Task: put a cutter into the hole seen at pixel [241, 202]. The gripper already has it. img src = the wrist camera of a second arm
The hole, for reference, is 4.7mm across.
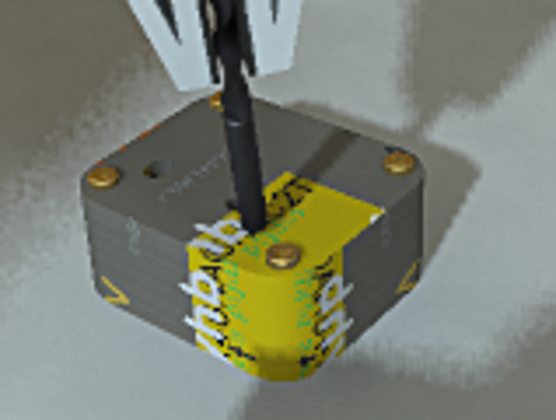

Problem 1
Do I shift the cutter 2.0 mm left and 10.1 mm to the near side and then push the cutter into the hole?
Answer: No. That move goes the wrong way. Swing the cutter's tail end 3.2° right and 19.8° to the far side, pivoting on its lower end. Move the cutter 2.0 mm left and 10.1 mm to the far side. Then slide it straight in.
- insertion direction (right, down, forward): [0.07, 0.83, 0.55]
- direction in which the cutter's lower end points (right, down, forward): [0.11, 0.59, 0.80]
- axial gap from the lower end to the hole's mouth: 2.5 mm
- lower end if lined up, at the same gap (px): (240, 189)
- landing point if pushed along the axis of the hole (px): (255, 236)
